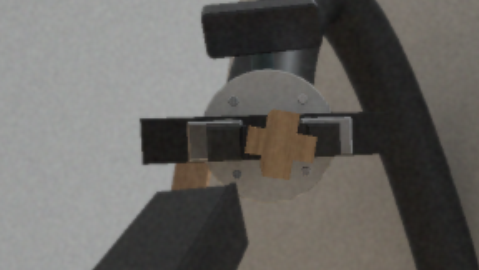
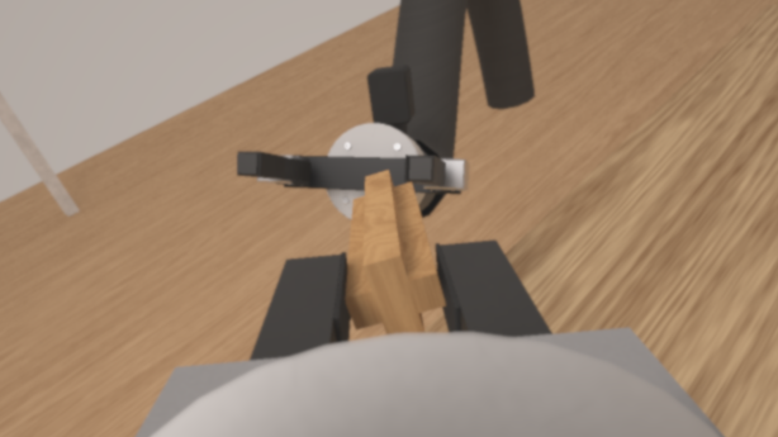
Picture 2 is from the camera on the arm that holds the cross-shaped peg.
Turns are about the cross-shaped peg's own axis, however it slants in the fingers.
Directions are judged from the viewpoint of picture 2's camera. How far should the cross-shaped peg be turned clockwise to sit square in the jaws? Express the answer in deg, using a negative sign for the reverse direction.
11
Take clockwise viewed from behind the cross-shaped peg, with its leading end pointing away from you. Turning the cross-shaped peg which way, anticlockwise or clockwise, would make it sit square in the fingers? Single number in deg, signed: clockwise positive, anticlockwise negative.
11
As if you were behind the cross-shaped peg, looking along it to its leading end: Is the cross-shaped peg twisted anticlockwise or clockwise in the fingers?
Anticlockwise
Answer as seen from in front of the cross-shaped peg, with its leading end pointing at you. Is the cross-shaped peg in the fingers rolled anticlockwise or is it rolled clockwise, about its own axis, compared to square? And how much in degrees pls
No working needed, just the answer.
11 degrees clockwise
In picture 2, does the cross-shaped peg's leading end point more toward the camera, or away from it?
Away
